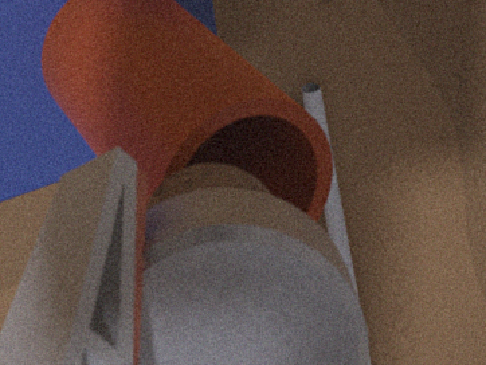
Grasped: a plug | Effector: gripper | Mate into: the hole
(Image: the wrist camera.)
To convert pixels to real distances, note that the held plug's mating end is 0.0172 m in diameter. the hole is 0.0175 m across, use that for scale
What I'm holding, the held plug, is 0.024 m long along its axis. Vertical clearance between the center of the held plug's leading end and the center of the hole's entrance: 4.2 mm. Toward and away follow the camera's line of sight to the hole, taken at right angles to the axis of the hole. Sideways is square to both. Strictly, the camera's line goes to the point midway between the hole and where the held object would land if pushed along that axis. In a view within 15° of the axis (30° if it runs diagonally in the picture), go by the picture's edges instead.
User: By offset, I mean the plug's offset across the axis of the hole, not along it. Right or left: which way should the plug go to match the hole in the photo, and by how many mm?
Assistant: Right, 5.6 mm
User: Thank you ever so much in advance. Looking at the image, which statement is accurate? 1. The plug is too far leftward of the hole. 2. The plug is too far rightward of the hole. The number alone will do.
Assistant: 1
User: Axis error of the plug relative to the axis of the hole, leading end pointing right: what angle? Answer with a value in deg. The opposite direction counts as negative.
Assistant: 14
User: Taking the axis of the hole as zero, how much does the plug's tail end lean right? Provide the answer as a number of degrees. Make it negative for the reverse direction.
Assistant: -14
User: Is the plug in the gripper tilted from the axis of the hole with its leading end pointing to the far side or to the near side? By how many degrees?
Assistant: Far side, 17°
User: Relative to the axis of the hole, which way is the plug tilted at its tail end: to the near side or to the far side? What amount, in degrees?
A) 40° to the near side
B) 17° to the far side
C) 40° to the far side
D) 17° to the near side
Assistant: D
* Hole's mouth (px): [247, 190]
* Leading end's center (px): [210, 229]
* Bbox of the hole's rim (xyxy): [174, 115, 317, 263]
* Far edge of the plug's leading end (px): [251, 281]
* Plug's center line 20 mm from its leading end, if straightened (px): [307, 343]
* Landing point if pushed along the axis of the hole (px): [194, 209]
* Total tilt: 22°
